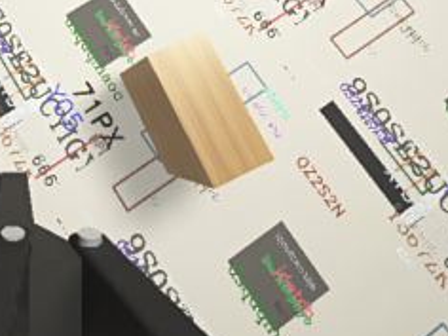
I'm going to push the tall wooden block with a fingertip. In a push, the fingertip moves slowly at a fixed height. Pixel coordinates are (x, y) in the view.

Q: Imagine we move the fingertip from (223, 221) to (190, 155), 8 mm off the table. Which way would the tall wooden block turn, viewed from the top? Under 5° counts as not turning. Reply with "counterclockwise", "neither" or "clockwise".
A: neither

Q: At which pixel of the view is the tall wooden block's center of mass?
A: (183, 109)

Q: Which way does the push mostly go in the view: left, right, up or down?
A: up
